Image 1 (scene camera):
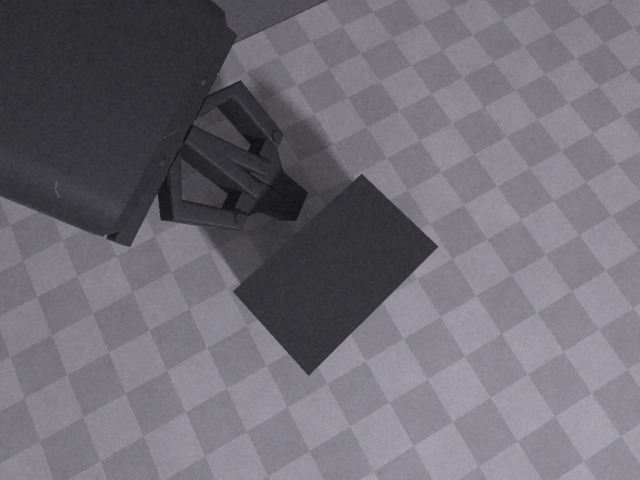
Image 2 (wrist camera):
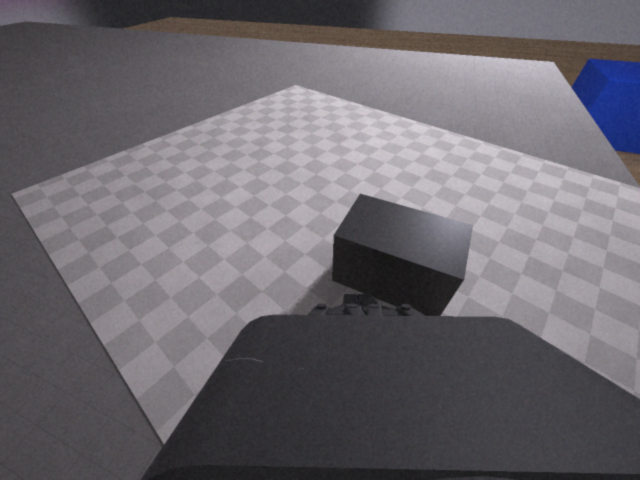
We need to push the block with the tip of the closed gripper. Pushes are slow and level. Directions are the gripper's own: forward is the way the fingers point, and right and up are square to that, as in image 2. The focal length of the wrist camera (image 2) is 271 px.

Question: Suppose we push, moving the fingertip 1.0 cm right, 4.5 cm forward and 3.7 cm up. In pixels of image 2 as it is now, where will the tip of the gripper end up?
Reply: [364, 234]

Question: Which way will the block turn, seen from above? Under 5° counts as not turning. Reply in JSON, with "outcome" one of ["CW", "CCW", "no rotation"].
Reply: {"outcome": "CW"}

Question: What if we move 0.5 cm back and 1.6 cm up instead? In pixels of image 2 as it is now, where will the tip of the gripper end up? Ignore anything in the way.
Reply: [358, 281]

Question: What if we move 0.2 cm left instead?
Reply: [352, 306]

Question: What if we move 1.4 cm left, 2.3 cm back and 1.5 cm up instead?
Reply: [333, 294]

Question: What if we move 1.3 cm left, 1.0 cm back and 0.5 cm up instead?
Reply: [336, 305]
